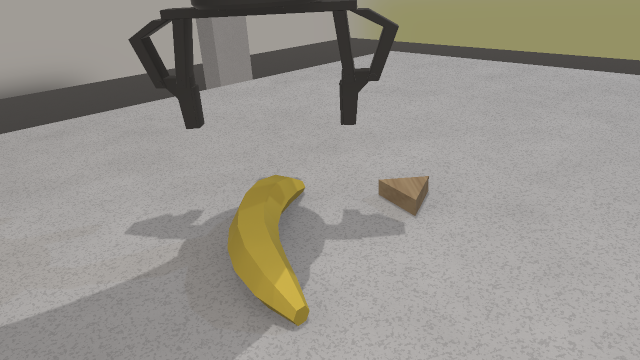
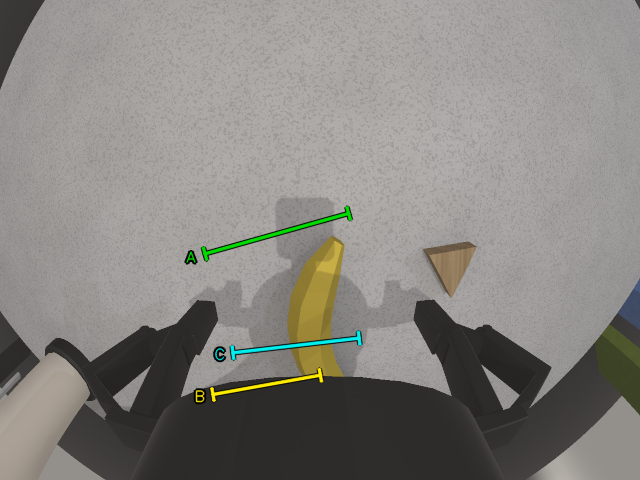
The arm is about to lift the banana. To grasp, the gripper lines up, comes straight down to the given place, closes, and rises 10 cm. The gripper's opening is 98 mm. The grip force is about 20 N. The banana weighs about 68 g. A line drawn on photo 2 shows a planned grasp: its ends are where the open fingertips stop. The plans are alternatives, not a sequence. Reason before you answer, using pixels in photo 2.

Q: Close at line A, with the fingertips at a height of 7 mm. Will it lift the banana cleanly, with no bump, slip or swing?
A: Open fingertips: [205, 253] and [348, 213]
Way in: clear.
Between the pads: nothing. They close 8 mm to the side of it.
Answer: No.

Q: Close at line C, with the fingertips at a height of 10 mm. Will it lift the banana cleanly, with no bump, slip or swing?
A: Open fingertips: [232, 352] and [359, 338]
Way in: clear.
The fingers overlap it by 16 mm from their tips.
Width at the pads: 30 mm
Once gripped, the pads press on it head-on.
Weight: about 68 g
Center of mass: [319, 345], 7 mm horizontally from the middle of where it's gripped
The pads can hold that.
Answer: Yes
